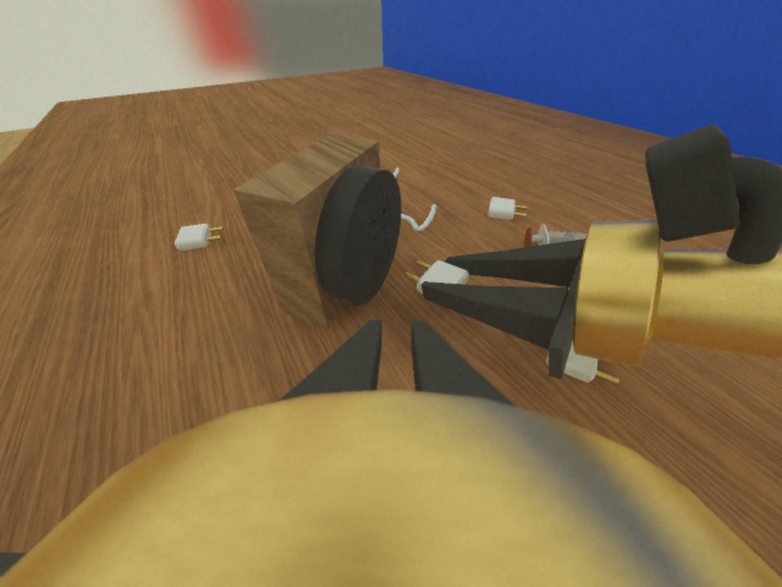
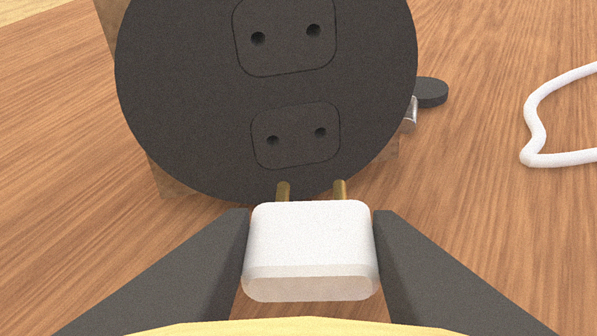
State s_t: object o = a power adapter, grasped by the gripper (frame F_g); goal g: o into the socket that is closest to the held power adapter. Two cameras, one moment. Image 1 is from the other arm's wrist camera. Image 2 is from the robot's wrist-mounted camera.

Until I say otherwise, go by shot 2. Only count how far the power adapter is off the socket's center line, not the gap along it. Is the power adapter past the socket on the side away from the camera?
Yes
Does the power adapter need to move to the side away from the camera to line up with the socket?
No
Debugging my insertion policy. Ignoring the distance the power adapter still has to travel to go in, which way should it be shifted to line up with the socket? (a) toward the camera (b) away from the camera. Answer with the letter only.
a
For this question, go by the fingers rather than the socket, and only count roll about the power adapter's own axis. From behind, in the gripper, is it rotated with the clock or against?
against
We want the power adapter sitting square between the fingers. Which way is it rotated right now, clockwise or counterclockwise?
Right now it's rotated counterclockwise, by 3°.
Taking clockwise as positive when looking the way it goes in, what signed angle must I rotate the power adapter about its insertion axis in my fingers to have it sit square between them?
3°
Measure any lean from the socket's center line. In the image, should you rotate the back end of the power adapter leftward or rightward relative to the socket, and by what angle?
Rightward, 11°
